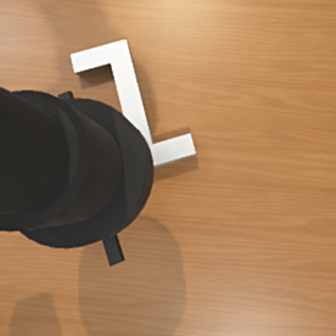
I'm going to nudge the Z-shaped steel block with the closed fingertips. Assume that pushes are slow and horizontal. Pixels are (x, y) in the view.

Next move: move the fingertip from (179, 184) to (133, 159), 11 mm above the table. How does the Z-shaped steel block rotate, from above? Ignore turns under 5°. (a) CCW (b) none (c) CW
c
